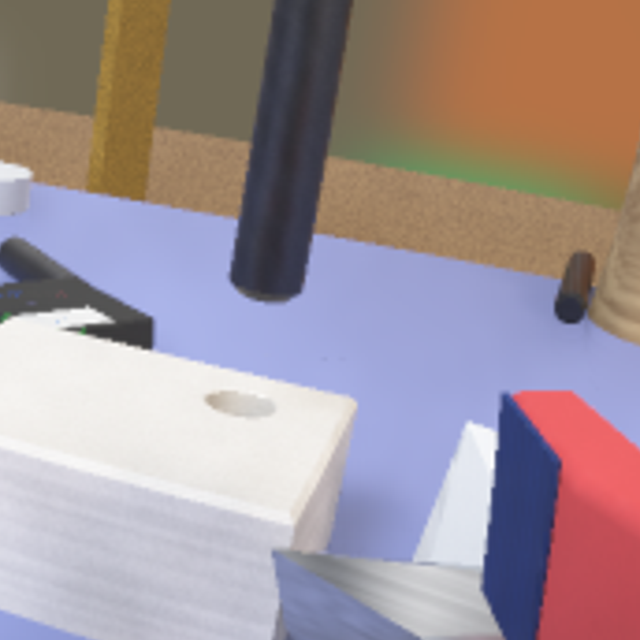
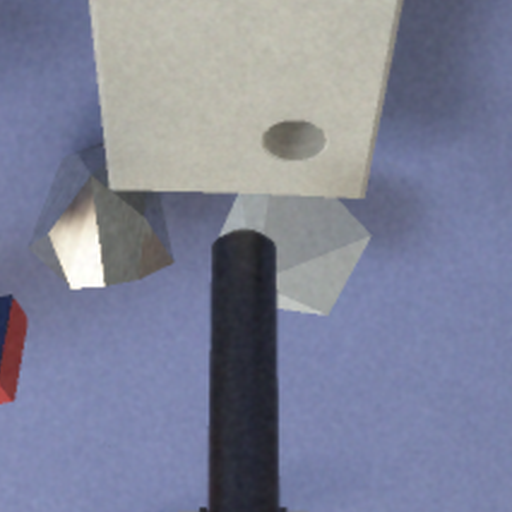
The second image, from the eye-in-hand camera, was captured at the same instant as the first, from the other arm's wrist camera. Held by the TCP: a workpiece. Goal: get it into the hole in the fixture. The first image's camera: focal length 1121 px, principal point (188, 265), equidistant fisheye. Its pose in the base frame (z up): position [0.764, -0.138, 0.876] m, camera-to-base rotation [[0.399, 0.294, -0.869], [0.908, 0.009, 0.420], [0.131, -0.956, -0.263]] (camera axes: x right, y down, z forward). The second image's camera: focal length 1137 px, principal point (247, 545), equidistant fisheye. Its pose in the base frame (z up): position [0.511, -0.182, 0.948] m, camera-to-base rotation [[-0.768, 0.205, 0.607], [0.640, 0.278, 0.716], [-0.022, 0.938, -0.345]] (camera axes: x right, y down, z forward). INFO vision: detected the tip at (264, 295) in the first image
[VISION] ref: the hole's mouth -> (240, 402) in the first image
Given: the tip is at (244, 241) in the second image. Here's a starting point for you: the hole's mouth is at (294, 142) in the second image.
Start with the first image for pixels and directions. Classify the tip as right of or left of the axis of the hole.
right

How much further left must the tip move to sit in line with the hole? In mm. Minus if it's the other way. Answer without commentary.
+1.0

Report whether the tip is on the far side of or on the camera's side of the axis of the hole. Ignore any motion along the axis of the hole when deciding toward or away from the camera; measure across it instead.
camera's side

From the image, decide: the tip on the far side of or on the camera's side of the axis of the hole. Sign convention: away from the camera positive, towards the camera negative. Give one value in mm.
-9.3

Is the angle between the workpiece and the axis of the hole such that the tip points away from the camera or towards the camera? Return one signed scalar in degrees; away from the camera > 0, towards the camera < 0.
-1
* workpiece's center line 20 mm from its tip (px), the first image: (286, 167)
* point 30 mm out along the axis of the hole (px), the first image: (267, 229)
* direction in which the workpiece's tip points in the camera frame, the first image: [-0.15, 0.96, 0.25]
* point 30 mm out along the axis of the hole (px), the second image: (294, 271)
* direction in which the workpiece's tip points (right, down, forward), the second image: [0.00, -0.94, 0.33]
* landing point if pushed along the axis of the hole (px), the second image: (246, 149)
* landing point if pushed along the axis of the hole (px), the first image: (243, 424)
